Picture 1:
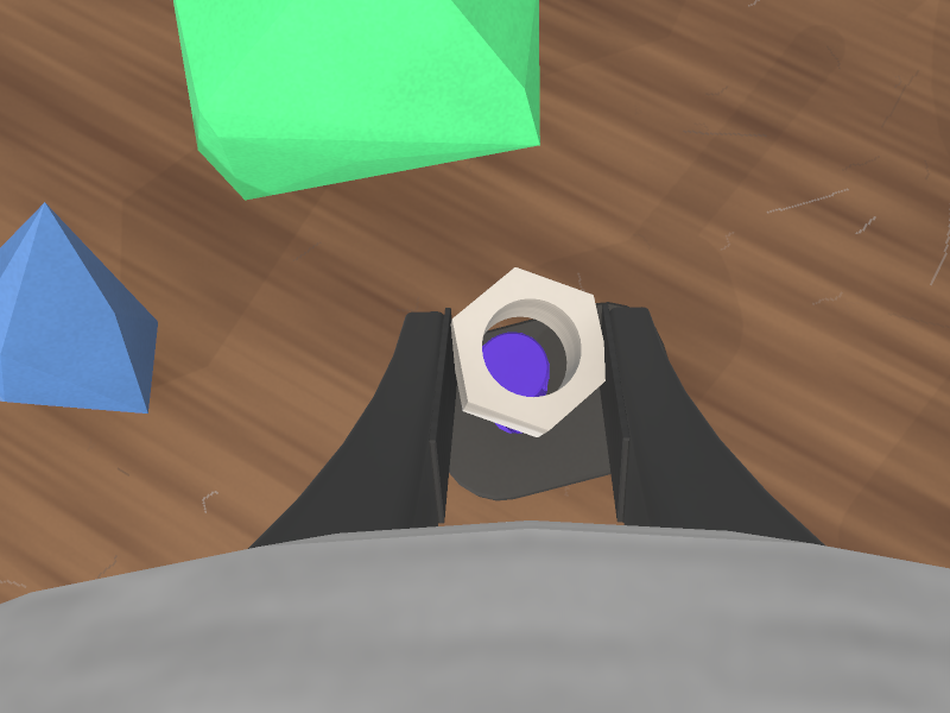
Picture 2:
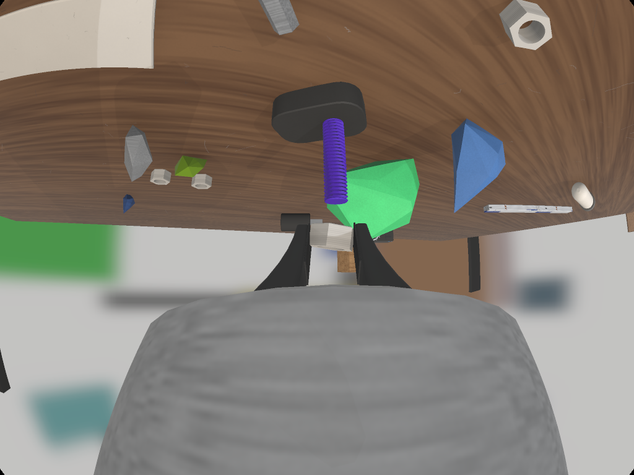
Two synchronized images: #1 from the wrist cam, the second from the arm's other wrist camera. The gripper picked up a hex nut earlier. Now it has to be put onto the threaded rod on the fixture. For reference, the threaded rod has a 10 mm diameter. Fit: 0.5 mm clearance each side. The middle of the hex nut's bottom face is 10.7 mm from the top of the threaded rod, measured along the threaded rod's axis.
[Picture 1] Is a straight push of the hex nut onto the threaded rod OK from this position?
Not yet. Swing the hex nut's back end 8° to the left, pivoting on its leading end. Shift the hex nut 1 mm to the left and 1 mm toward the top of the picture. Then push it straight on.
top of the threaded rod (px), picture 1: (512, 367)
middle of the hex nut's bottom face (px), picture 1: (521, 361)
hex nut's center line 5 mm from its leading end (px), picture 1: (527, 353)
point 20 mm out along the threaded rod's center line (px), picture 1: (508, 333)
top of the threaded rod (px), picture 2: (336, 201)
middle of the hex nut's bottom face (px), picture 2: (333, 227)
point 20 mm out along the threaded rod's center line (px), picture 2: (337, 250)
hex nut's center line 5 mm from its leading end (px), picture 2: (332, 239)
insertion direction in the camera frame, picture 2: [-0.01, -0.99, 0.11]
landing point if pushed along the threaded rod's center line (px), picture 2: (333, 201)
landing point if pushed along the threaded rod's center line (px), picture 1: (522, 376)
